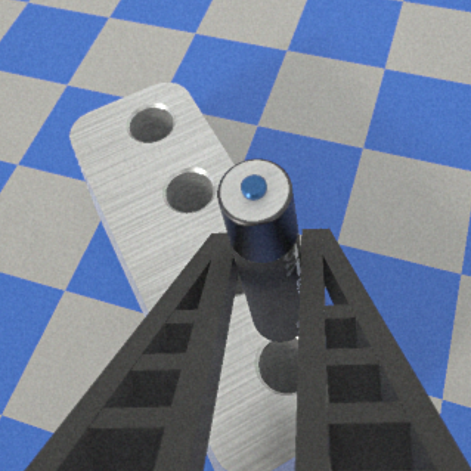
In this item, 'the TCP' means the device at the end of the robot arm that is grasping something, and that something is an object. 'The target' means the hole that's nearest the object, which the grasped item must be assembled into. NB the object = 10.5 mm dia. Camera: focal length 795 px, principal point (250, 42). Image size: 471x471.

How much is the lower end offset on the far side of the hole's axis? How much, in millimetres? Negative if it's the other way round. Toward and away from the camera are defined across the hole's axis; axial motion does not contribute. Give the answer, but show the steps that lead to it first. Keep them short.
Lower end at (281, 313), hole at (286, 362)
Gap along the axis ≈ 25.7 mm
Pushed straight in, it lands at (285, 370)
Its miss has a component of 8.1 px to the near side
Scale that way ≈ 4.93 px/mm
Offset = 8.1 / 4.93 = 1.6 mm
Answer: -1.6
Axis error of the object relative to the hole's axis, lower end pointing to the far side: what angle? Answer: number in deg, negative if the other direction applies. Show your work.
If it were straight, the object would be seen about 25° from end-on
It's seen about 22° from end-on
Its rear end leans 25 - 22 = 3° to the near side, so its lower end points to the far side
Answer: 3
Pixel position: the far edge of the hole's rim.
(284, 334)
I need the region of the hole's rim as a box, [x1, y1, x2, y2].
[258, 335, 315, 391]
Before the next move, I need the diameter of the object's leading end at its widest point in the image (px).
56 px
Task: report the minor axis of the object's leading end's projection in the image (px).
54 px
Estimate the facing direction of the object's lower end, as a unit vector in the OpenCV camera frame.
[0.11, 0.65, 0.75]
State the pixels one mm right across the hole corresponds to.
4.9
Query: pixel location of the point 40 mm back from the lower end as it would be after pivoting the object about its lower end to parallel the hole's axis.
(270, 188)
